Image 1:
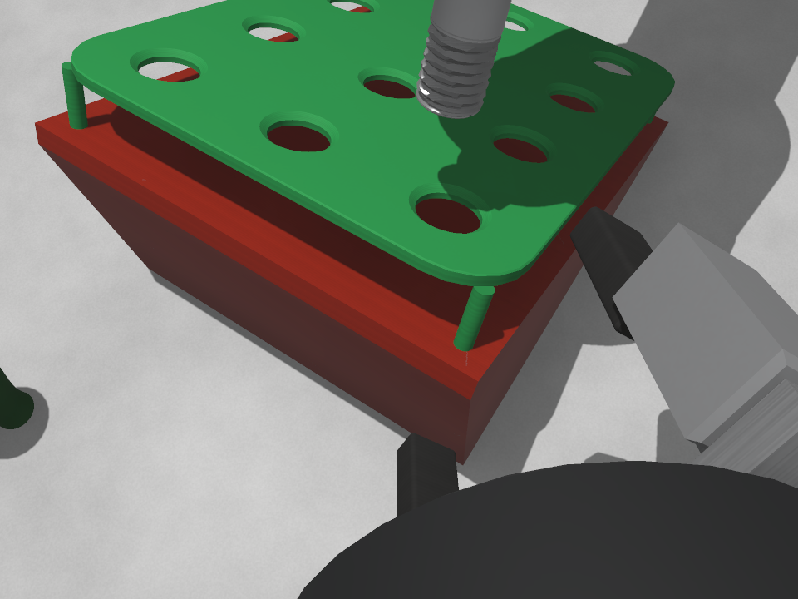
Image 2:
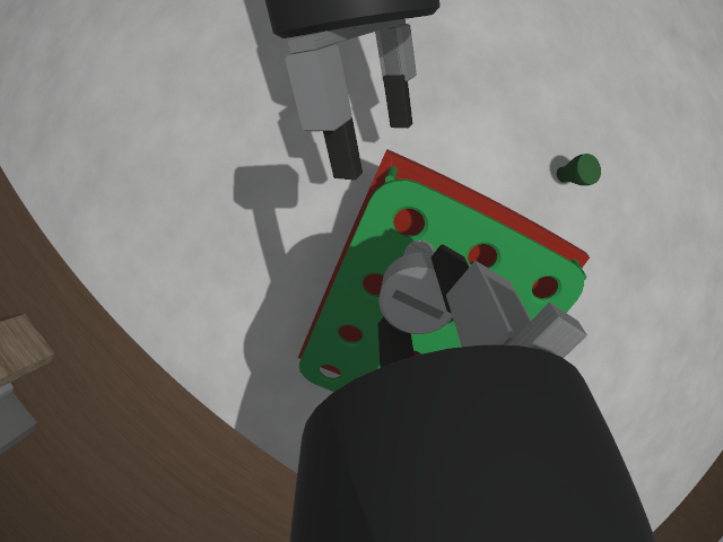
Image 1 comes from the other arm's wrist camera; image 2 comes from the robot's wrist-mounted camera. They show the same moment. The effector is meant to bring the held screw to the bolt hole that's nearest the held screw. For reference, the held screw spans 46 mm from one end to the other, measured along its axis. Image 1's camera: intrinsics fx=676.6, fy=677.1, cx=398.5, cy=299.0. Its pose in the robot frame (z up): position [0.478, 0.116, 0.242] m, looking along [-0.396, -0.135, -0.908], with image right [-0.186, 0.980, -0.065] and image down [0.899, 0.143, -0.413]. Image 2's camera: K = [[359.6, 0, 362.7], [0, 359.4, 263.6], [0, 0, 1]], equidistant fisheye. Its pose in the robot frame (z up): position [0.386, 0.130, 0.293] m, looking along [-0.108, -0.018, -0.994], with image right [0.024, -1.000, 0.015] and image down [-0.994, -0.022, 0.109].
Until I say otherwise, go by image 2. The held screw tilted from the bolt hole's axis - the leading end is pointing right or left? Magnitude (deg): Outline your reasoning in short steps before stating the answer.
Leading end at (419, 254)
30 mm back along its center line: (419, 284)
If it were straight, that would be at (417, 289)
The difference has a component of 1.1 px right
At about 2.37 px/mm, that's 1.1 / 2.37 = 0.5 mm
Its tail end leans asin(0.5 / 30) = 1° that way, so its leading end points left
So: left, 1°
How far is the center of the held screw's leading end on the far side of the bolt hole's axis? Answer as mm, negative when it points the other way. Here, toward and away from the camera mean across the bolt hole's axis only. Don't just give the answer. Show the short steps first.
Image 2: leading end at (419, 254), bolt hole at (408, 224)
Image 1: leading end at (448, 100), bolt hole at (450, 207)
Let g be the gap along the axis, d the offset away from image 2's camera, and s the offset to the right in image 2
s ≈ 7.4 mm
In image 2 it looks 13.9 mm out along the axis: 0.43 g + 0.9 d - 0.04 s = 13.9
In image 1 it looks 23.1 mm out along the axis: 0.84 g + 0.54 d - 0.01 s = 23.1
Solving: g = 25.2 mm, d = 3.7 mm
So: +3.7
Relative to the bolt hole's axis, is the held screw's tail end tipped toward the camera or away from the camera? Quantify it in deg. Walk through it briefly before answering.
Leading end at (419, 254)
30 mm back along its center line: (419, 284)
If it were straight, that would be at (417, 289)
The difference has a component of 5.5 px toward the camera
At about 1.95 px/mm, that's 5.5 / 1.95 = 2.8 mm
Its tail end leans asin(2.8 / 30) = 5° that way, so its leading end points away from the camera
So: toward, 5°
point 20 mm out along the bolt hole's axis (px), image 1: (471, 136)
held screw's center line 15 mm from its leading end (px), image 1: (463, 39)
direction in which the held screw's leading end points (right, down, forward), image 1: [-0.16, 0.67, 0.73]
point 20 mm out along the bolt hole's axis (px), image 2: (406, 241)
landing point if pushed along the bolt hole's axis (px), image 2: (421, 232)
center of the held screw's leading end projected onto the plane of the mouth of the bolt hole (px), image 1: (424, 191)
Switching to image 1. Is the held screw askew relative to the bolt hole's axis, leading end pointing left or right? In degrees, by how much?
right, 1°
